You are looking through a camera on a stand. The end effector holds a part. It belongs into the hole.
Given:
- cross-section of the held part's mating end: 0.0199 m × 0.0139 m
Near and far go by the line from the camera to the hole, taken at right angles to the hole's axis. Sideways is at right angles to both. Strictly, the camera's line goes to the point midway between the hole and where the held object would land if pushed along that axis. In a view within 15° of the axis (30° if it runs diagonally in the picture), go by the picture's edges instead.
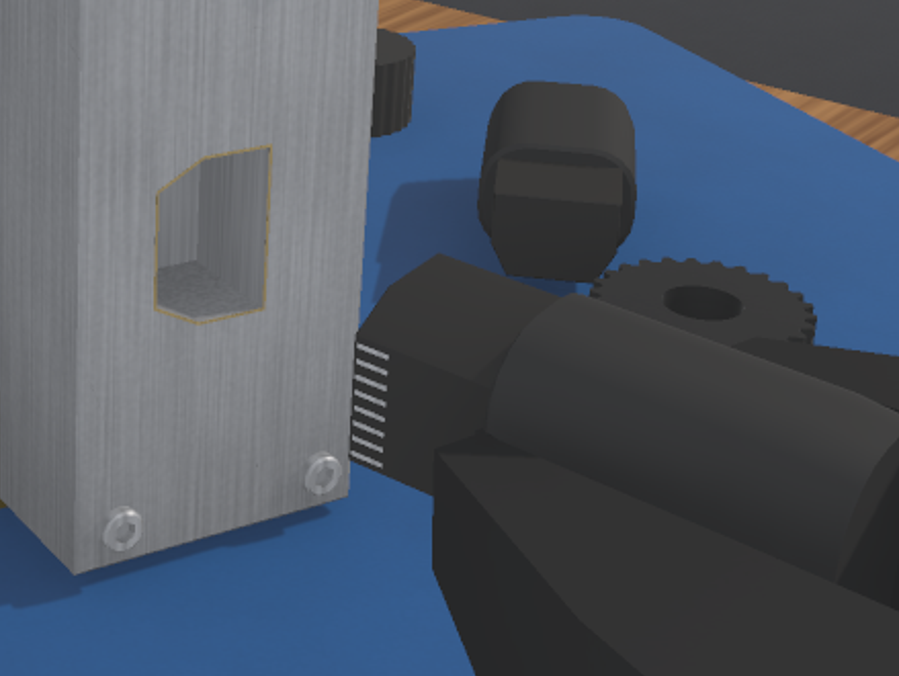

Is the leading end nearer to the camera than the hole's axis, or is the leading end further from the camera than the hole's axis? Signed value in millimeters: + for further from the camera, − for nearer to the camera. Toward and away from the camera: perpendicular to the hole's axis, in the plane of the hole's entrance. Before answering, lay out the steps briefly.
Leading end at [391, 368], hole at [212, 239]
Gap along the axis ≈ 46.4 mm
Pushed straight in, it lands at [157, 203]
Its miss has a component of 66.1 px nearer to the camera
Scale that way ≈ 6.87 px/mm
Offset = 66.1 / 6.87 = 9.6 mm
Answer: -9.6

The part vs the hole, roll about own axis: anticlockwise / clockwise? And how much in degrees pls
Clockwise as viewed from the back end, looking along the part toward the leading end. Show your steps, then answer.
Across its leading end, its midline runs from [385, 454] to [396, 278]
Matched to the hole, that would run from [382, 456] to [400, 276]
So it's rolled about 4° anticlockwise
Answer: anticlockwise, 4°

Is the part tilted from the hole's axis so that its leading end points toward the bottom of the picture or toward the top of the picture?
down

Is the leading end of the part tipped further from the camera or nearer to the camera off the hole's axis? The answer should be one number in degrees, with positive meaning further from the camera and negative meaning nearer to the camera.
-18
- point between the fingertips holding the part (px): [592, 443]
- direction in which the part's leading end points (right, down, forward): [-0.80, -0.28, 0.54]
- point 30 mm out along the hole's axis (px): [357, 340]
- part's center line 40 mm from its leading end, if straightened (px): [668, 563]
